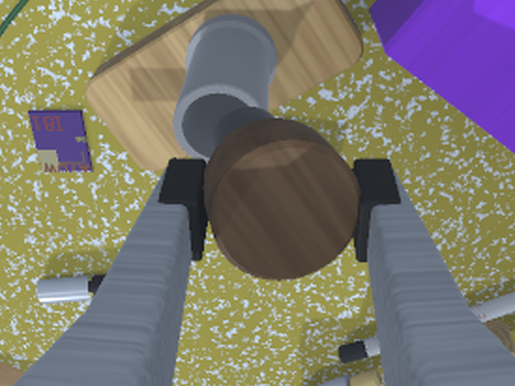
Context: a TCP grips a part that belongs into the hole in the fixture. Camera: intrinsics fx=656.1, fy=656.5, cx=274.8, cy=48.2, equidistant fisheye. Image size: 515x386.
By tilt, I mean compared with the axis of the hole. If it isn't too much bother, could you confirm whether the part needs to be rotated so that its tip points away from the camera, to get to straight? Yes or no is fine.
No
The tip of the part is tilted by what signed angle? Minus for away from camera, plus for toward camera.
-14°
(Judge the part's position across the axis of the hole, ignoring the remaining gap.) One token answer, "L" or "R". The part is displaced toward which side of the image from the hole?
R
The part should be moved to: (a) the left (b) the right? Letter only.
a
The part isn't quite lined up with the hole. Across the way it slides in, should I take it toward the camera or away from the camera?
away
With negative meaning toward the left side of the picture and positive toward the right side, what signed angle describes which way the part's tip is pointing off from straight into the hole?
-10°
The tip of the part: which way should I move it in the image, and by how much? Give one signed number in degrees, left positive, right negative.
-10°
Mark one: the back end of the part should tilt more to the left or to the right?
left
